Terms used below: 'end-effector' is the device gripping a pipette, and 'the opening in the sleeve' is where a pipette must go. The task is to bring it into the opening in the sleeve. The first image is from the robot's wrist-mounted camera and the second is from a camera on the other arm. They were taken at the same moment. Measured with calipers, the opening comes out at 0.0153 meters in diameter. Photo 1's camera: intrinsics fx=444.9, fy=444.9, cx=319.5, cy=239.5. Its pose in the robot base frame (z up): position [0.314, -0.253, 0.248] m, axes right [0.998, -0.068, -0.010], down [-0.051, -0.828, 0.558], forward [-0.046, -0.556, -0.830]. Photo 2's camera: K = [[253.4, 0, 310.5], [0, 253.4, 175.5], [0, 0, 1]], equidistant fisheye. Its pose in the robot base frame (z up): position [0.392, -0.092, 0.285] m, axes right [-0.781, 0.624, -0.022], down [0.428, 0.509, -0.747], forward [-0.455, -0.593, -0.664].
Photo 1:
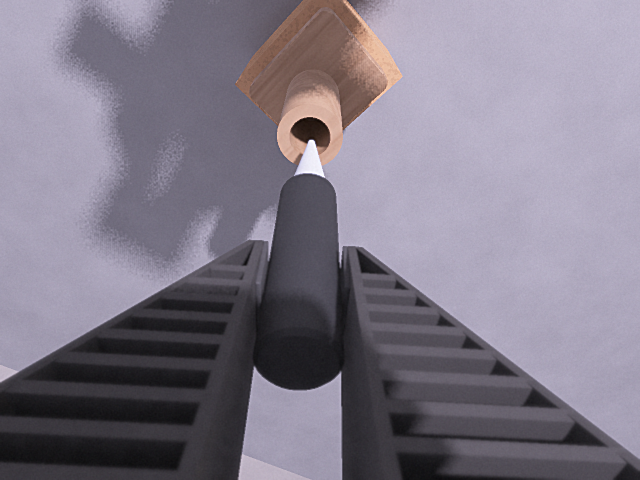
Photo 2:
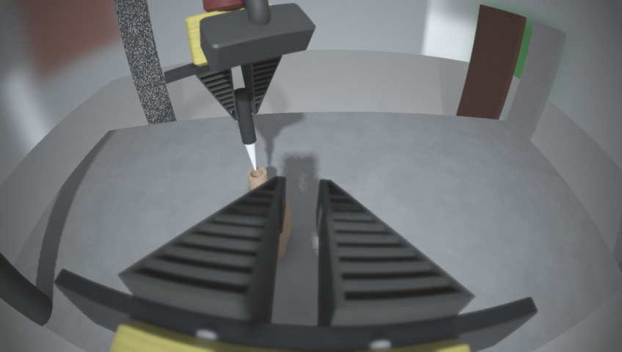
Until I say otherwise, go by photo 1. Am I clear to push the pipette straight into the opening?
Yes. It's lined up and straight, so guide it straight in.
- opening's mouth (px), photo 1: [309, 137]
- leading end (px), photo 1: [311, 143]
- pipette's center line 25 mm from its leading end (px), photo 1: [309, 173]
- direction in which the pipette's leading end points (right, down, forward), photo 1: [0.01, -0.56, 0.83]
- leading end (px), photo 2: [255, 169]
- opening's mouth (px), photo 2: [256, 173]
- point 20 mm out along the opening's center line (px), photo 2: [254, 160]
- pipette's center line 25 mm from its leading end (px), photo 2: [251, 152]
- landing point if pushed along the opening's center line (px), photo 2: [256, 173]
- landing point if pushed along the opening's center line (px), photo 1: [311, 136]

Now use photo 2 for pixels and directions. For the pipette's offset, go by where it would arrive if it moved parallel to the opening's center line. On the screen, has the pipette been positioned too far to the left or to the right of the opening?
It has been positioned too far to the left.
